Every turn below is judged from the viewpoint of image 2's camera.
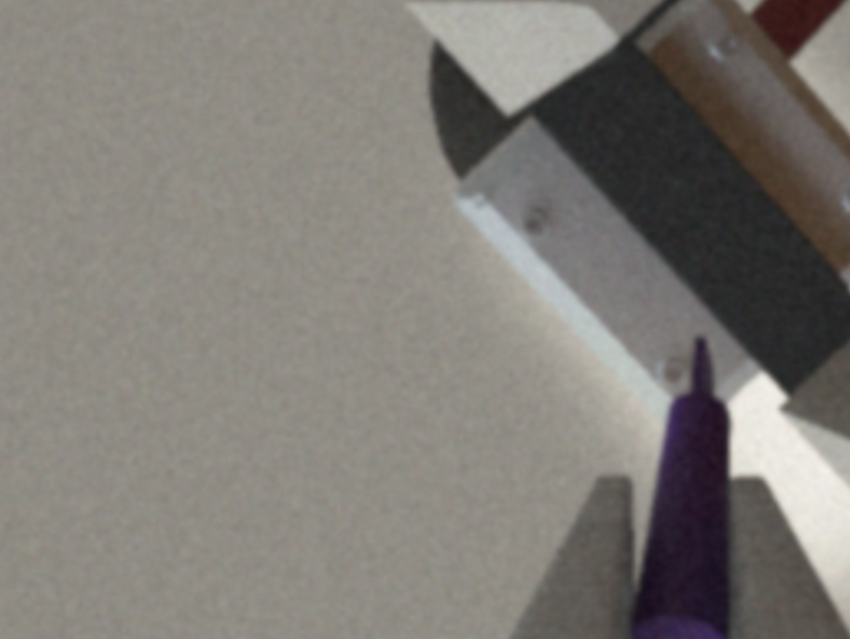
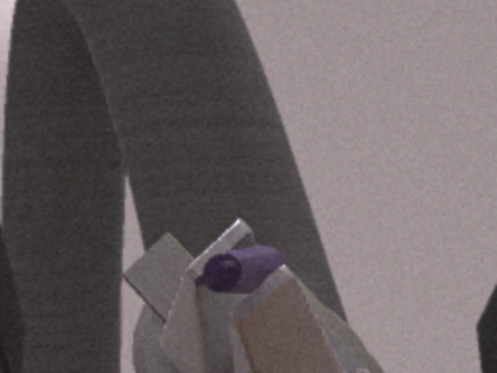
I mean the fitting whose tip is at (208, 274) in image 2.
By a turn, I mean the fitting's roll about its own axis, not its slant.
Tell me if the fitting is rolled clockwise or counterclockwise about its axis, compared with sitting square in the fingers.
clockwise
